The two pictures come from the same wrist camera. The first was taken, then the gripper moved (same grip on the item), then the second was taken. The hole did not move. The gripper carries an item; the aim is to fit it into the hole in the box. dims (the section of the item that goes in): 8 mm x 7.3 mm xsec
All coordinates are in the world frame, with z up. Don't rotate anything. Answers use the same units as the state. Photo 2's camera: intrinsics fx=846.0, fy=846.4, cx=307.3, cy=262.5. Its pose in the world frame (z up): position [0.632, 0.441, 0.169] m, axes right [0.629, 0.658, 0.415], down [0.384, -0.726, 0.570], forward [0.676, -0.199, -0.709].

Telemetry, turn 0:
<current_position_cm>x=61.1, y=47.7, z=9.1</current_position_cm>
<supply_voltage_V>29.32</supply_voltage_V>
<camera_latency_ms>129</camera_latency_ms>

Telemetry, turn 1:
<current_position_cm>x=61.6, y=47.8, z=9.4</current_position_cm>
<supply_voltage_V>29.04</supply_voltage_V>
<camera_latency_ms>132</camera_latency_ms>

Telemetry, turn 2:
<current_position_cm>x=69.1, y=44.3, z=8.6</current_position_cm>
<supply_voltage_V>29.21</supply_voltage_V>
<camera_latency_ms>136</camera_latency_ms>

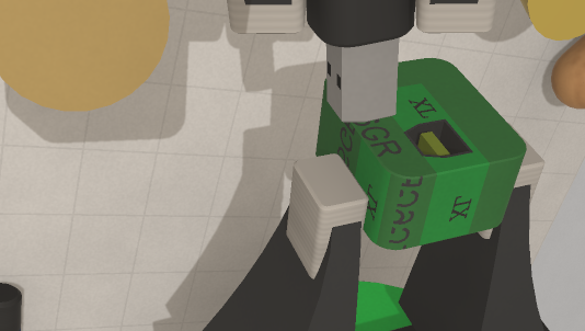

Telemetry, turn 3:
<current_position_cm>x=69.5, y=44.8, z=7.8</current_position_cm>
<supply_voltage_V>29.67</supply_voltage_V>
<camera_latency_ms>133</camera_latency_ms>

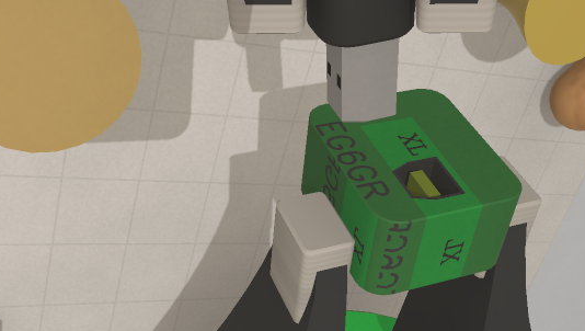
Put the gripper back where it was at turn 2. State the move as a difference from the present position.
x=-0.4, y=-0.5, z=0.8
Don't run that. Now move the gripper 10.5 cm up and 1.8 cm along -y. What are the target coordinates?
x=69.5, y=43.0, z=18.3
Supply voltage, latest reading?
29.67 V
